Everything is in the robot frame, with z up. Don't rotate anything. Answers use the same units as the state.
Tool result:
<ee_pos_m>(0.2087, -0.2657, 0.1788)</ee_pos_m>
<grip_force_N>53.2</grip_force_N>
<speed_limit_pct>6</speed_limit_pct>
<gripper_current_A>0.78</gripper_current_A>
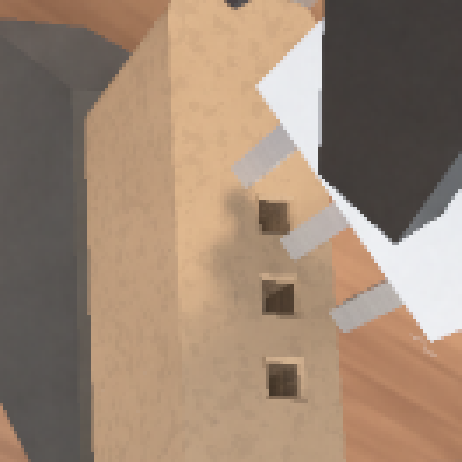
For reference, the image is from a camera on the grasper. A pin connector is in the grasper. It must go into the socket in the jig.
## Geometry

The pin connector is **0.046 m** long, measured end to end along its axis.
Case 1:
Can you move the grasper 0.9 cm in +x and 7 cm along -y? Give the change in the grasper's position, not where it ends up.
(0.0090, -0.0700, 0.0000)
